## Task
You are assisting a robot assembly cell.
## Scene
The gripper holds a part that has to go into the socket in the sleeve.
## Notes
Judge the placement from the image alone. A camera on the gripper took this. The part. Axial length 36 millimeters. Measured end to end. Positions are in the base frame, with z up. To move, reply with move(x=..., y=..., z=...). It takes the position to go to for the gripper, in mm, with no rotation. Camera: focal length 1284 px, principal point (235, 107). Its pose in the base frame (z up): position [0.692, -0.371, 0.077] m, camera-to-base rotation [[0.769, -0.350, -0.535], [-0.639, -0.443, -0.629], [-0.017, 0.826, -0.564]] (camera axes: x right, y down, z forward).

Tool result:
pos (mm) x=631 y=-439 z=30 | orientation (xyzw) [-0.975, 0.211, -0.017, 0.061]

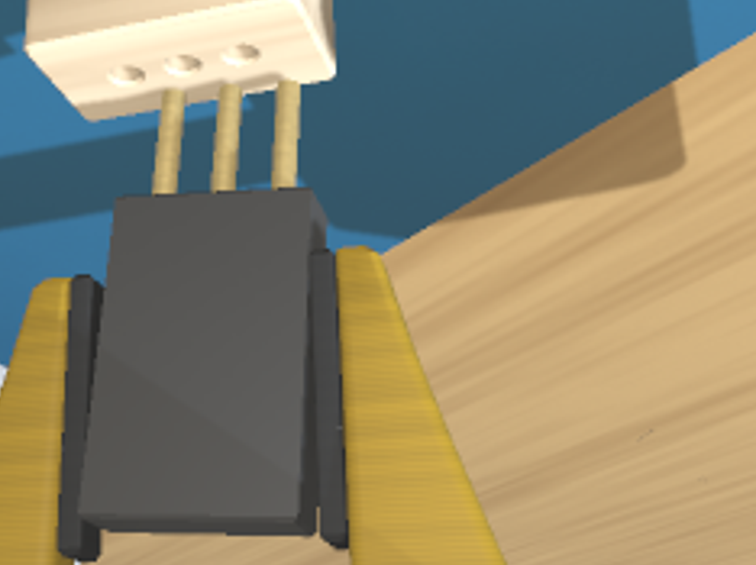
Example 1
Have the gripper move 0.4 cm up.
move(x=631, y=-439, z=34)
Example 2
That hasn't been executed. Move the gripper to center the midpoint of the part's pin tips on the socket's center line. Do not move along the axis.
move(x=630, y=-434, z=30)
